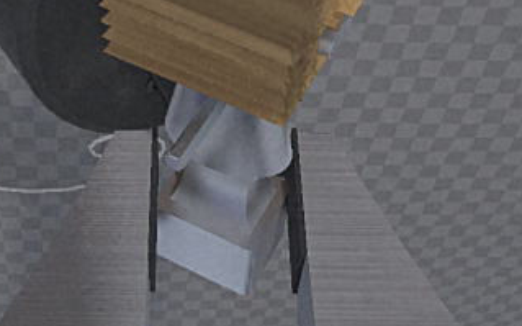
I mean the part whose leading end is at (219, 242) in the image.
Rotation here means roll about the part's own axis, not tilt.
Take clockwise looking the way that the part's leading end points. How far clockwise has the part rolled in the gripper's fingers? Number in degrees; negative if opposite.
+28
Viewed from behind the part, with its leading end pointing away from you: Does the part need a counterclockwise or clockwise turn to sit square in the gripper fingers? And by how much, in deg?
Counterclockwise, 28°
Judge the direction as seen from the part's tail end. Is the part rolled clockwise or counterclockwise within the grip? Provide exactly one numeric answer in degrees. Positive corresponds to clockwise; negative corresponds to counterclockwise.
+28
